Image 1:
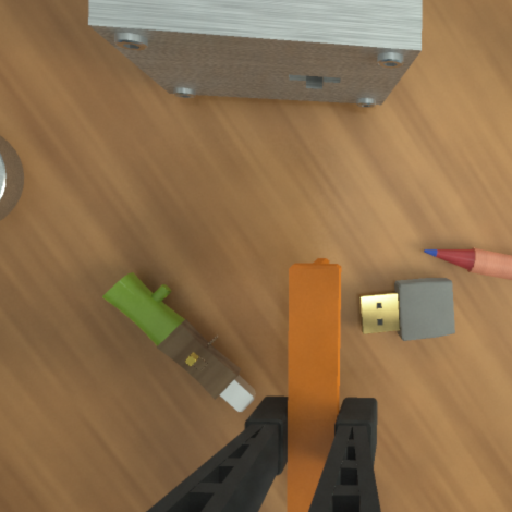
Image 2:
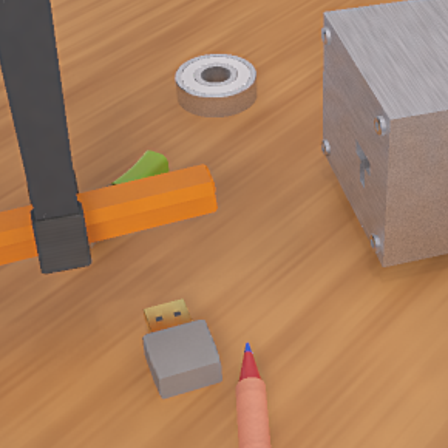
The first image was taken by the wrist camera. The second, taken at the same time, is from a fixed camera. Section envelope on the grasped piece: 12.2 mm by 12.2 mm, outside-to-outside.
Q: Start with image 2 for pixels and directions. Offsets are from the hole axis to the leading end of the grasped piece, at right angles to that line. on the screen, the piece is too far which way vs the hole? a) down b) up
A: b
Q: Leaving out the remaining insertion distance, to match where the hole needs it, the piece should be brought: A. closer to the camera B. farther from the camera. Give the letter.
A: B
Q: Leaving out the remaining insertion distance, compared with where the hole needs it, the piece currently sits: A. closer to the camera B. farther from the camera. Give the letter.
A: A
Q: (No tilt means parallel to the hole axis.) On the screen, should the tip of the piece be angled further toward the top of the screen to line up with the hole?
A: No
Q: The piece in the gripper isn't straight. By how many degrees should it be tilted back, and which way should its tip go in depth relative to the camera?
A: 2°, tip away from the camera
